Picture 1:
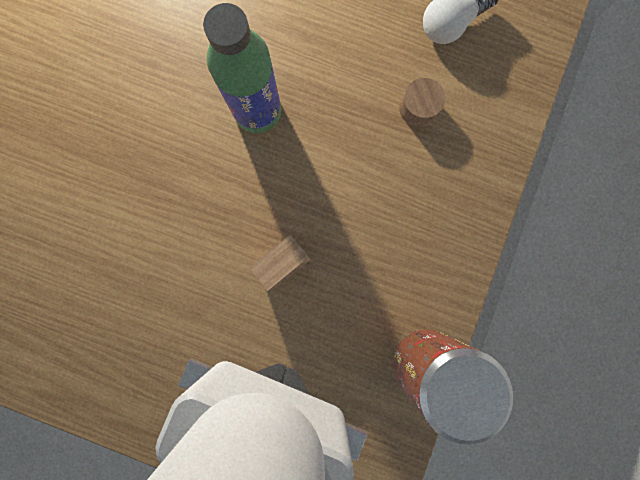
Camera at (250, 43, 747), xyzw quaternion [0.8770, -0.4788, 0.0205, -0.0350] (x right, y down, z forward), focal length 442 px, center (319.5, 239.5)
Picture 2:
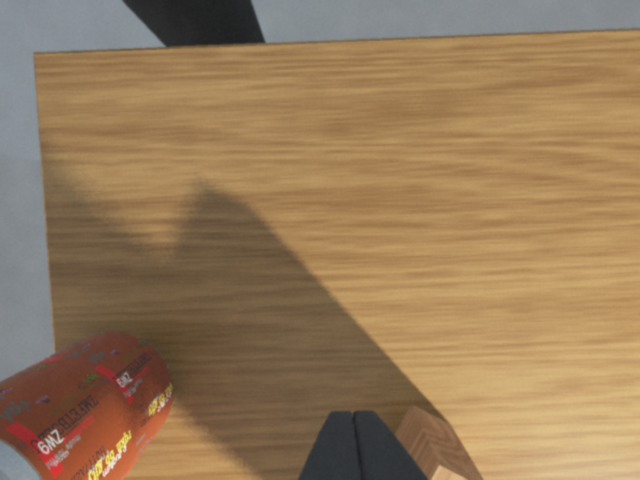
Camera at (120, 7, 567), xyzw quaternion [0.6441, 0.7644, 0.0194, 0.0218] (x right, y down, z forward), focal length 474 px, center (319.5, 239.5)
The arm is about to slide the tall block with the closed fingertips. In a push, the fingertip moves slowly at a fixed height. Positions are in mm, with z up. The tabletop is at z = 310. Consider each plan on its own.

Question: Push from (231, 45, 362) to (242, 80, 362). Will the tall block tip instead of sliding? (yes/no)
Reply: yes

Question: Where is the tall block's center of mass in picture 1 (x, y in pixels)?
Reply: (282, 263)

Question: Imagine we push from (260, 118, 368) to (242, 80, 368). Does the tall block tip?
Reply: Yes
